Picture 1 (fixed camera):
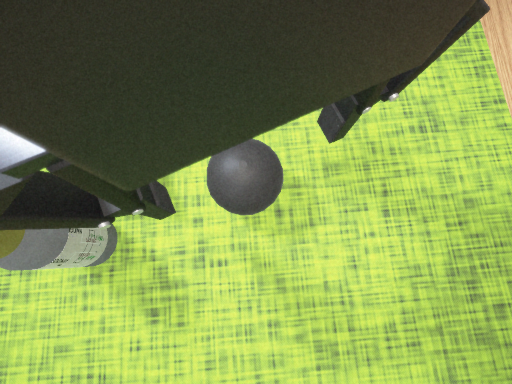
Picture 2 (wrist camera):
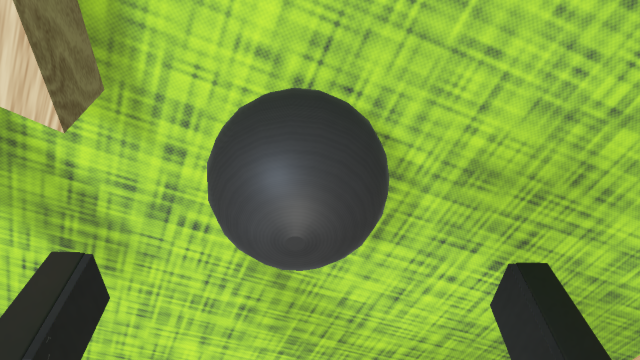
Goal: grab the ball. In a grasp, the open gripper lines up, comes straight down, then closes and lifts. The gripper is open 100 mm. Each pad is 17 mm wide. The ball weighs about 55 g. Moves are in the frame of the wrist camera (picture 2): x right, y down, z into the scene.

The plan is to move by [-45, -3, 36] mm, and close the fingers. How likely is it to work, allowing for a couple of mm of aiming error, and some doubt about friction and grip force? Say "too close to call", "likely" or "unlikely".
unlikely

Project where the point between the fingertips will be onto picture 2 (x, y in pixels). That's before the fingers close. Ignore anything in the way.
[175, 245]

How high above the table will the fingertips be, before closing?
32 mm

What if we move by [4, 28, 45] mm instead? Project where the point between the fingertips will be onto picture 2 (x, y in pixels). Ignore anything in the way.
[319, 327]

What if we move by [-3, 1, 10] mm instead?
[293, 275]

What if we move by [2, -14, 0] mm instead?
[312, 224]

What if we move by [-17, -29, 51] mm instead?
[263, 168]
